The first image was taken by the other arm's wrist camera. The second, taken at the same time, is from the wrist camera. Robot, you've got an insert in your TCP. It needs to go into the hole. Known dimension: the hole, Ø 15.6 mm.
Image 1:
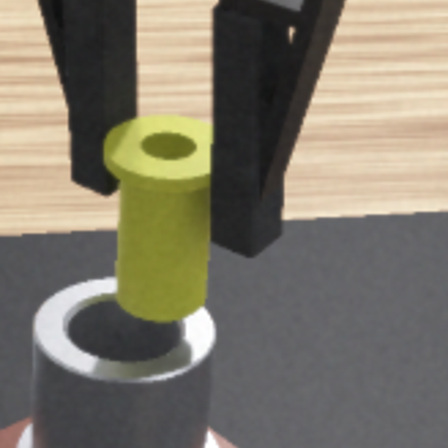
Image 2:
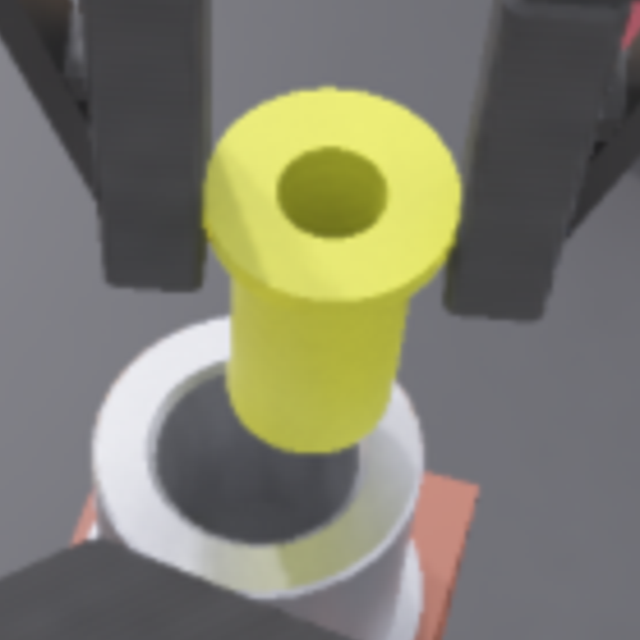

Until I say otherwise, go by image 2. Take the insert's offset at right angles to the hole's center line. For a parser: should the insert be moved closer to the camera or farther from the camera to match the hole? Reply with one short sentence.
It should be moved closer to the camera.
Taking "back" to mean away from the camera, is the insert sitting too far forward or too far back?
too far back
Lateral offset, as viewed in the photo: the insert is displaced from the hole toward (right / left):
Right
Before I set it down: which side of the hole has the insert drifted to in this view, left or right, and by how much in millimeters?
Right, 4 millimeters
